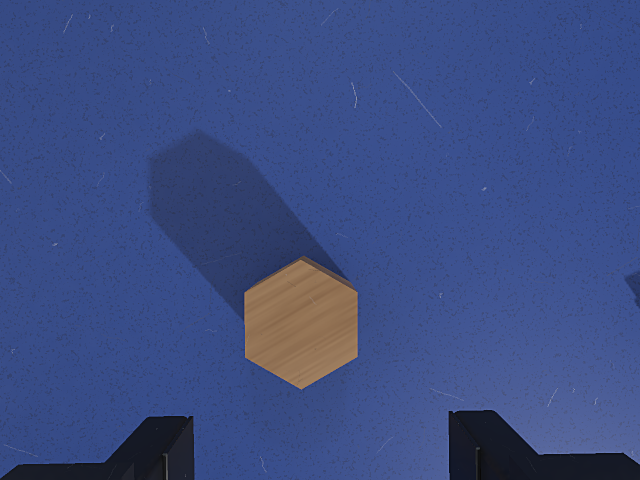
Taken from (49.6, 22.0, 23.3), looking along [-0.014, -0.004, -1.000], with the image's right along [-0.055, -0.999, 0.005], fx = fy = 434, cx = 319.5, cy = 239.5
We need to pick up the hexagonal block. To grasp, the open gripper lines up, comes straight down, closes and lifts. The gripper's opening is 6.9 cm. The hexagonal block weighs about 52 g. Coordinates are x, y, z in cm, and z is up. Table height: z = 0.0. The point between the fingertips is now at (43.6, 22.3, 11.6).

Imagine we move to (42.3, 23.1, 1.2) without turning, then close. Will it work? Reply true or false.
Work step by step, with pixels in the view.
Open fingertips: (237, 379) and (371, 377)
Their height above the table: 1.2 cm
Way in: clear.
The fingers overlap it by 2.8 cm from their tips.
They meet a corner or a slope.
That's too steep for friction to hold.
Answer: false
